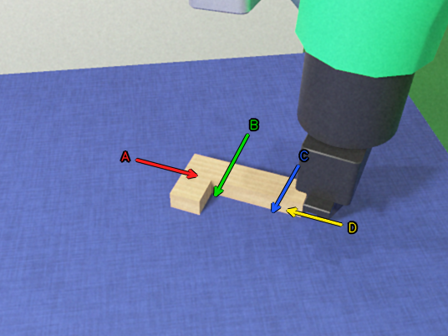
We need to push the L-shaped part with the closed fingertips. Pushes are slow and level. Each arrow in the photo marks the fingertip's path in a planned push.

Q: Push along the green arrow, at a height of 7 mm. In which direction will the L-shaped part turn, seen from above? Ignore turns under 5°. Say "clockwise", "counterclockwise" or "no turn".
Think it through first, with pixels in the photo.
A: The push goes from (247, 134) to (215, 194).
In the photo, it goes mostly down.
The center of mass is at (234, 186).
The push's line passes left of the center of mass.
Pushing down, left of the center of mass, turns it counterclockwise.
Answer: counterclockwise
